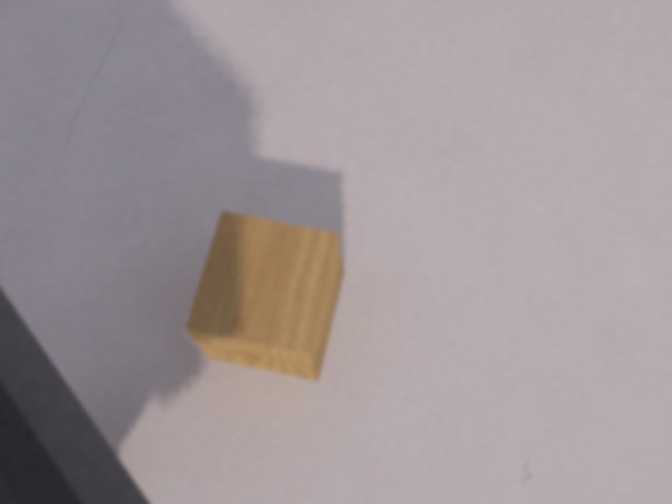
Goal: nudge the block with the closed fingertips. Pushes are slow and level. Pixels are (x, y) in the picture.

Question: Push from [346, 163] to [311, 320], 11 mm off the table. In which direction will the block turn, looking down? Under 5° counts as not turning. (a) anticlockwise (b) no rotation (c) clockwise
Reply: c
